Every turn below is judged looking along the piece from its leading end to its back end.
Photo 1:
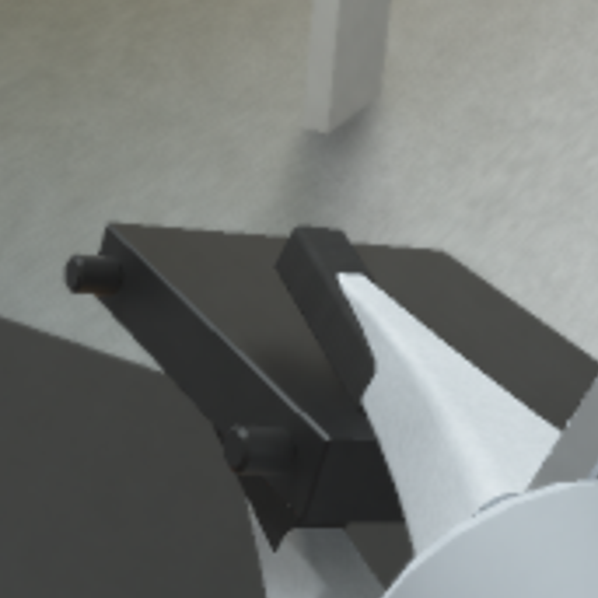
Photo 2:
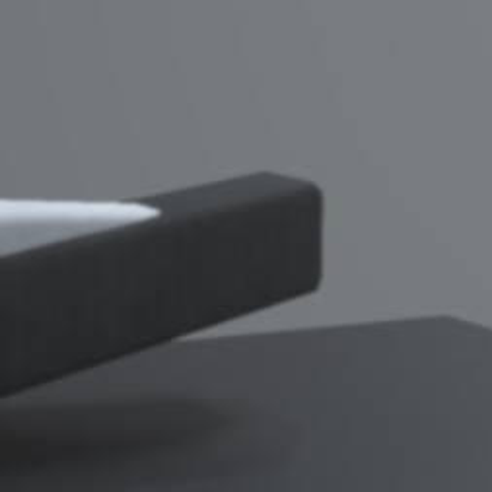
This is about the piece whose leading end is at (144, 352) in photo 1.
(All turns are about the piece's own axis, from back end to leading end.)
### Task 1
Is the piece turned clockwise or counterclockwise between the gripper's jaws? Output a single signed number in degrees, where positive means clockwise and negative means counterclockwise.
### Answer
-15

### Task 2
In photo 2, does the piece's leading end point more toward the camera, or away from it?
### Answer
Away

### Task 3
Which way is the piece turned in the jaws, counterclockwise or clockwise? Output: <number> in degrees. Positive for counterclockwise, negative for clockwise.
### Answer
15
